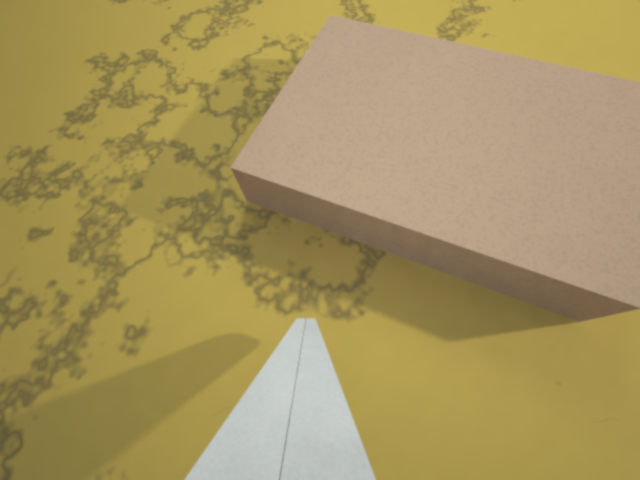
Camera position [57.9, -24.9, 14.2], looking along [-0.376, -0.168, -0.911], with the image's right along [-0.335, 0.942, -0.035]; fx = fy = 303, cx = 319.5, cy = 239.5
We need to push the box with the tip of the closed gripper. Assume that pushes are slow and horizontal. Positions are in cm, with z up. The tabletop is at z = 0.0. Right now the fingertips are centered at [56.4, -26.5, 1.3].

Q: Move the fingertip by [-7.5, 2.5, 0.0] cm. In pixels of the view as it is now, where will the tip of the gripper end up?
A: [407, 194]

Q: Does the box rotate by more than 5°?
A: No
